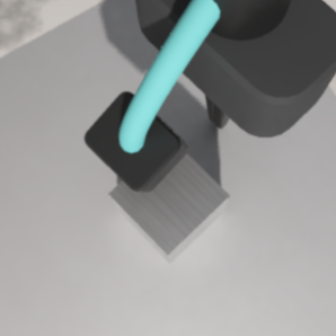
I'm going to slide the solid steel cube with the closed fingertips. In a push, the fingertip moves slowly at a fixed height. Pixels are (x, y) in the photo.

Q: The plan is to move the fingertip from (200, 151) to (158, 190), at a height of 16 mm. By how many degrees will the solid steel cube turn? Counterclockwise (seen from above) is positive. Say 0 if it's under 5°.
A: 21
